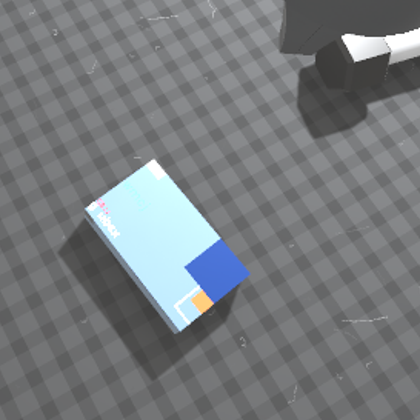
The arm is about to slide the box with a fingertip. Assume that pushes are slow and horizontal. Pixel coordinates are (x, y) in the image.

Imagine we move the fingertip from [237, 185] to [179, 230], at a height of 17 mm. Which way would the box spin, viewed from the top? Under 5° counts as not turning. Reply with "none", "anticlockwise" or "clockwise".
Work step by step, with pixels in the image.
In the image, it goes mostly left.
The center of mass is at [164, 244].
The push's line passes through the center of mass.
Pushing left, through the center of mass, slides it with almost no turn.
Answer: none
